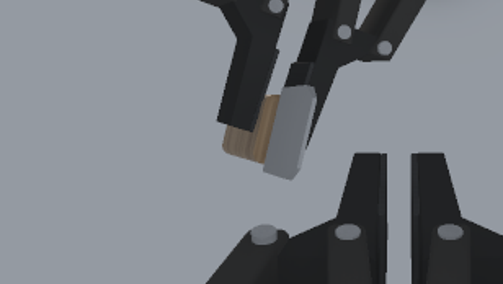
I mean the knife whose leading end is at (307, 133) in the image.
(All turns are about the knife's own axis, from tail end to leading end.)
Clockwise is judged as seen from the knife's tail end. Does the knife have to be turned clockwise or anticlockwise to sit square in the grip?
anticlockwise

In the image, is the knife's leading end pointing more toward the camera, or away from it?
toward

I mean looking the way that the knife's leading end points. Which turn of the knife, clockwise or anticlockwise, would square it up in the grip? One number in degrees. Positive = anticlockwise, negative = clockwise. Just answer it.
+4

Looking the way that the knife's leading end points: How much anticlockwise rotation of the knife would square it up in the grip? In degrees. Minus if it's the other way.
+4

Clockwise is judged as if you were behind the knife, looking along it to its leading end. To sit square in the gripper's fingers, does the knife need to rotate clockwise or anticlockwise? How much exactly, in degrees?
4° anticlockwise
